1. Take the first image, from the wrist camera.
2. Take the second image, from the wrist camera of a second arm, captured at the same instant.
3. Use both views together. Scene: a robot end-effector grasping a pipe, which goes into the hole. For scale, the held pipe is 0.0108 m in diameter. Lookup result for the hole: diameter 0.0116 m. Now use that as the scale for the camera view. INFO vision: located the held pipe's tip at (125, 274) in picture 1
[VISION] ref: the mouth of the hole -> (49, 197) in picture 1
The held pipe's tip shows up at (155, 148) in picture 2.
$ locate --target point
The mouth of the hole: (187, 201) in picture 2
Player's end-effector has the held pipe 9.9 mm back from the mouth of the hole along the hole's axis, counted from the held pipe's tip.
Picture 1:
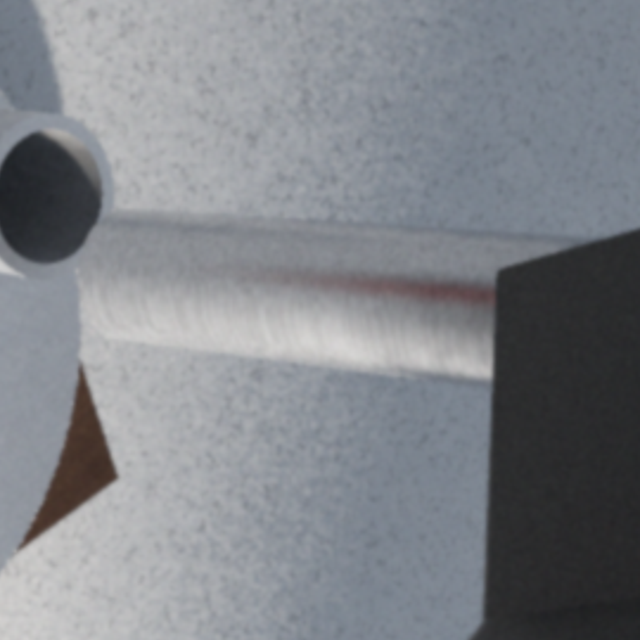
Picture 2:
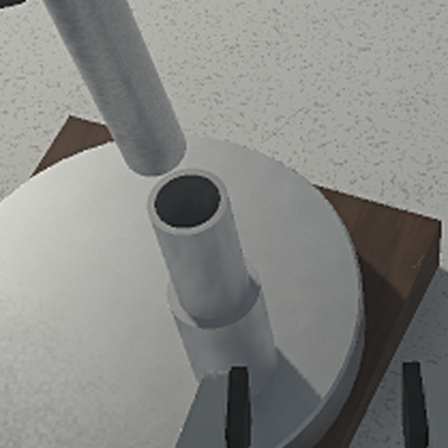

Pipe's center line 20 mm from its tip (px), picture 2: (122, 78)
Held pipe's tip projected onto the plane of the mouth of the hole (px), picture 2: (166, 185)
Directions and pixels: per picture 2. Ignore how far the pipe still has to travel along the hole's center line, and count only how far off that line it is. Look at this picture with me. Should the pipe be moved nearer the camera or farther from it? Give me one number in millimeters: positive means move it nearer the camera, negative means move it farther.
+4.7 mm
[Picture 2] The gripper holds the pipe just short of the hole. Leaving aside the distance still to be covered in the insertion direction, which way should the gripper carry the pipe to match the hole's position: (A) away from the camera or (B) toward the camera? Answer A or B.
B
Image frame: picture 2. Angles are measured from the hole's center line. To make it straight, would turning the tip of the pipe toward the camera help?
Yes
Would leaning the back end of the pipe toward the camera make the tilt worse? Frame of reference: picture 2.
Yes
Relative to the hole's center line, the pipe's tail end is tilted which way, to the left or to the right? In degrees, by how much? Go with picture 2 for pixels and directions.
Left, 4.4°
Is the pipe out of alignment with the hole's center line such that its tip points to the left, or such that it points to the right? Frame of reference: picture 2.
Right
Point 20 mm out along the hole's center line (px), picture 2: (164, 125)
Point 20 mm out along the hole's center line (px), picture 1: (212, 221)
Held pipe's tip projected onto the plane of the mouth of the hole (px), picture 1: (49, 259)
